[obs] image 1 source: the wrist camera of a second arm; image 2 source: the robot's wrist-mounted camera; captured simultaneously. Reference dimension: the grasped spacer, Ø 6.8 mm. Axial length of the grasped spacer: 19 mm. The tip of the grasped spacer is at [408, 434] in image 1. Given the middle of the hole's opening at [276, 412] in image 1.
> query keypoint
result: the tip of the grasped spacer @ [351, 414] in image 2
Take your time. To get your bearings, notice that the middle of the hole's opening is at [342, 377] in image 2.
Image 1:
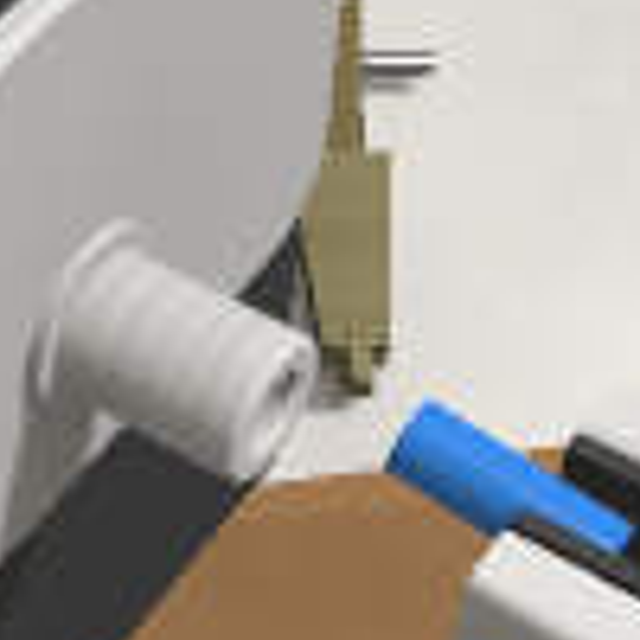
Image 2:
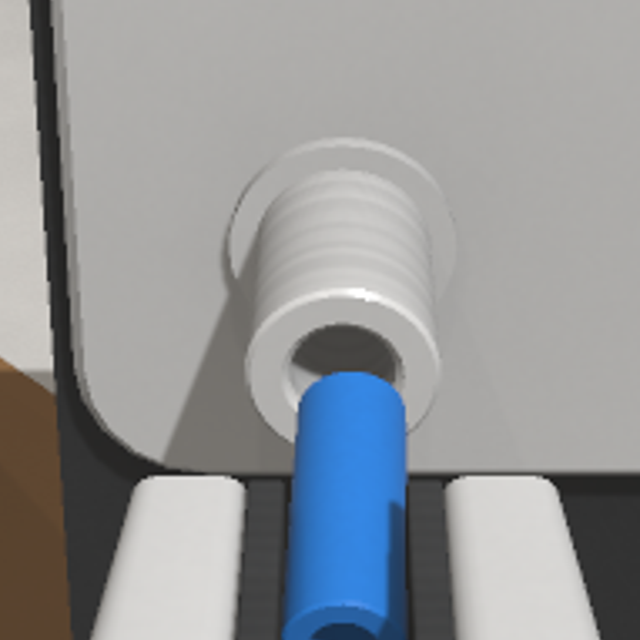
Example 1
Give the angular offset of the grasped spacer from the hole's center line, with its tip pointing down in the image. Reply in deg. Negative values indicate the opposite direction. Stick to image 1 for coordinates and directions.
-4.9
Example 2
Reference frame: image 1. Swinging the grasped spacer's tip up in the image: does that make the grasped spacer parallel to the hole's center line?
no
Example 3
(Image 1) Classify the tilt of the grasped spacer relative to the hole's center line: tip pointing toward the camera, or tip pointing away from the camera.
toward
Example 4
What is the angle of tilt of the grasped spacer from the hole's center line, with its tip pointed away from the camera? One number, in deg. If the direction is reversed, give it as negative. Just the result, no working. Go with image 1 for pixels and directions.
-4.2
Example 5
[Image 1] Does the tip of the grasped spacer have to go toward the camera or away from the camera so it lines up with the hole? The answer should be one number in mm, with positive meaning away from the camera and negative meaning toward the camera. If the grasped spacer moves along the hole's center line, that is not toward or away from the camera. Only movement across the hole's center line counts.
4
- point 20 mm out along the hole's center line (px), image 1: [486, 523]
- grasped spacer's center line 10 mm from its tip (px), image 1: [514, 501]
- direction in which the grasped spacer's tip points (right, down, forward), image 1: [-0.80, -0.55, 0.26]
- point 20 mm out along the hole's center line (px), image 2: [342, 564]
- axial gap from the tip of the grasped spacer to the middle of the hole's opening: 12 mm
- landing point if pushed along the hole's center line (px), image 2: [351, 315]
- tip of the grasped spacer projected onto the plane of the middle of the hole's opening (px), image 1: [283, 370]
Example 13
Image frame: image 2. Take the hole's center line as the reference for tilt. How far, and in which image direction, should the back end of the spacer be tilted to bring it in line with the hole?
1.5° to the right
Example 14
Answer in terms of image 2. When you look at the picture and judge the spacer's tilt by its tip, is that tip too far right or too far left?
The tip is too far right.
